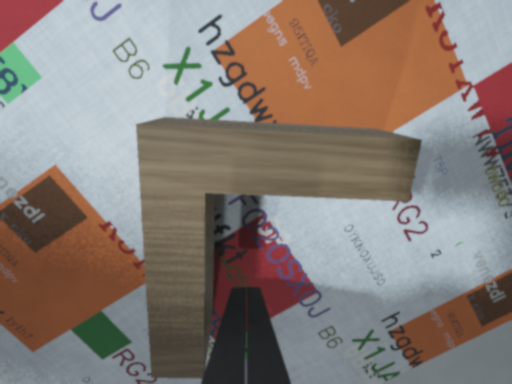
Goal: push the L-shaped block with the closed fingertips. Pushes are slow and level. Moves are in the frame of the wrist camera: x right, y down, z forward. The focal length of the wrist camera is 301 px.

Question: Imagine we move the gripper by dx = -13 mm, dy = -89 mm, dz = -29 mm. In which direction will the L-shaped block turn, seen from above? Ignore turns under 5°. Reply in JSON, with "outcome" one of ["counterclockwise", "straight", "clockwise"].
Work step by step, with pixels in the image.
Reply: The push goes from [246, 292] to [202, 49].
In the image, it goes mostly up.
The center of mass is at [229, 212]. Projected to the push's height, it's at [230, 207].
The push's line passes through the center of mass.
Pushing up, through the center of mass, slides it with almost no turn.
Answer: {"outcome": "straight"}

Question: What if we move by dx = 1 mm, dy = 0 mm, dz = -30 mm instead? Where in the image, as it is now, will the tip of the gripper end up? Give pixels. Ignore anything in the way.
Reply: [246, 323]
